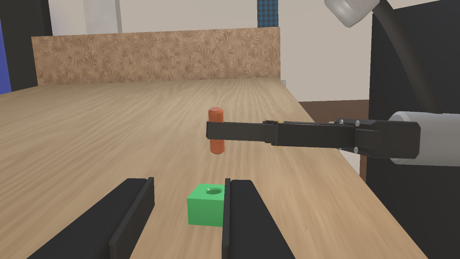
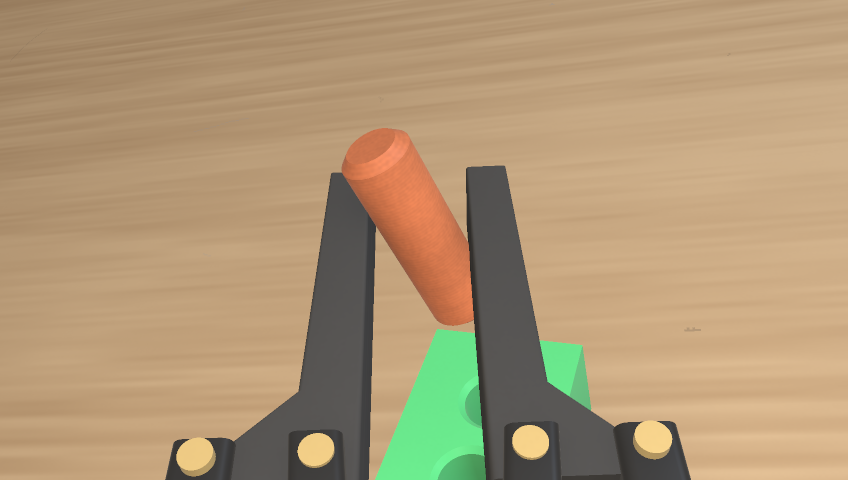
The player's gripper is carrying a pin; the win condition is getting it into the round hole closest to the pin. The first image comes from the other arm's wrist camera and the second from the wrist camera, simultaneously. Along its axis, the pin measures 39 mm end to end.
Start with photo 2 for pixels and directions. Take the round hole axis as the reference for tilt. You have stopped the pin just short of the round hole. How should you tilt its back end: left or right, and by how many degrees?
Right, 12°
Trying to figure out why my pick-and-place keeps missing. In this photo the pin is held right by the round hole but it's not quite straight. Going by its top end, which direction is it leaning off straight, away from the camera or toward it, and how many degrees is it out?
Away from the camera, 2°
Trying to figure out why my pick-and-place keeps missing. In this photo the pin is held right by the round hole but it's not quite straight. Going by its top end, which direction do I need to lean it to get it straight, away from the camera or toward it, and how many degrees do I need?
Toward the camera, 2°
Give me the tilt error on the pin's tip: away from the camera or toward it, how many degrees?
Toward the camera, 2°
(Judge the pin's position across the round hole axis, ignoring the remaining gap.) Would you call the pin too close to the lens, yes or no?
Yes
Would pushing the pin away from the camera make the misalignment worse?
No
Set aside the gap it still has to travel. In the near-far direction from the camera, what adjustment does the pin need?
Move it farther from the camera.
